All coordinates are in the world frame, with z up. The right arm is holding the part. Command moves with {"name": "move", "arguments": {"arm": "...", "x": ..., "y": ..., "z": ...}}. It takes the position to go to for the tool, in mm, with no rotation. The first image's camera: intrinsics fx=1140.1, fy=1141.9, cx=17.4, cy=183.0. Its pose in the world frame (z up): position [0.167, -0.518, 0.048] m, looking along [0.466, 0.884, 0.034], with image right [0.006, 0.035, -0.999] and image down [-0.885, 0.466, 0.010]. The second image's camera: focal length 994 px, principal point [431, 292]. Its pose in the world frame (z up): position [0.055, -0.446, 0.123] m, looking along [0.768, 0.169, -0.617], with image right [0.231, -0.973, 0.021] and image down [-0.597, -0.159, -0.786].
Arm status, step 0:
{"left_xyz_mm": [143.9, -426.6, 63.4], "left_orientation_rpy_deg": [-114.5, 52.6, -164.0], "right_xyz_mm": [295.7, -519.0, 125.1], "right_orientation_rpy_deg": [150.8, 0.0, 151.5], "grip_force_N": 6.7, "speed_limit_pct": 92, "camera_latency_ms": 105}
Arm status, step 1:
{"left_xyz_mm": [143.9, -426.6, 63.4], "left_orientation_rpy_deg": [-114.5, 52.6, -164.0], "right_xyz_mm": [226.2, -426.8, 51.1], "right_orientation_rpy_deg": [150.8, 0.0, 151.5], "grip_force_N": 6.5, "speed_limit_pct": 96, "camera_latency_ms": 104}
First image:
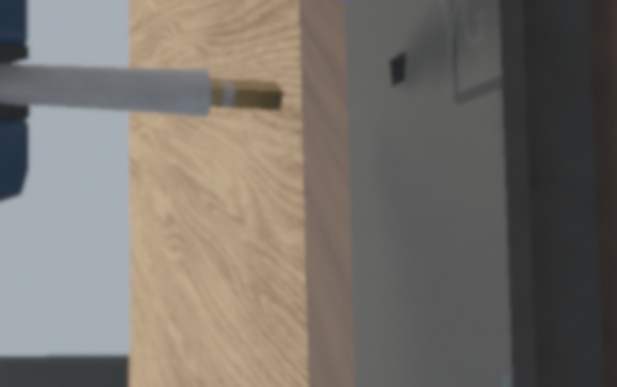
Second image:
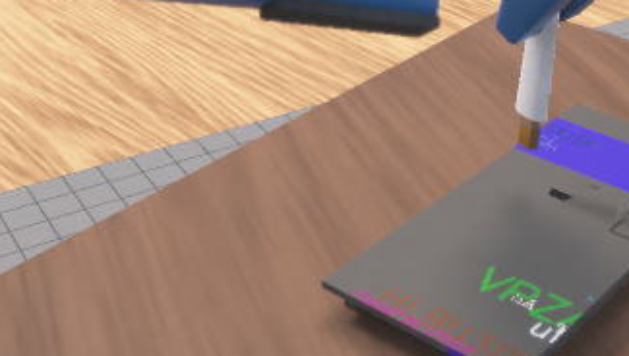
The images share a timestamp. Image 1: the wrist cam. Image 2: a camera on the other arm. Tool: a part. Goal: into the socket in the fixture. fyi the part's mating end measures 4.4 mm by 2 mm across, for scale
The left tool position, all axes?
[143.9, -426.6, 63.4]

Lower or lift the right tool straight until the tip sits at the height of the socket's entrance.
{"name": "move", "arguments": {"arm": "right", "x": 226.2, "y": -426.8, "z": 42.4}}

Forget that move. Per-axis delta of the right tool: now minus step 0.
[-69.5, 92.2, -74.0]
